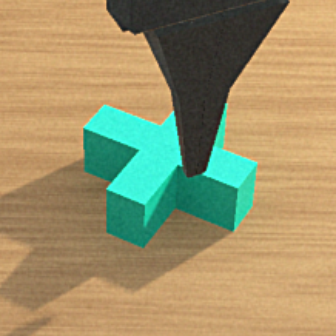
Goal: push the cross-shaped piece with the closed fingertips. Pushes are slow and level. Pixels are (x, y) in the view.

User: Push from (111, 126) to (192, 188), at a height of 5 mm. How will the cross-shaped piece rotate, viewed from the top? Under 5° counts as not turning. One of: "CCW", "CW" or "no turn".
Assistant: CW
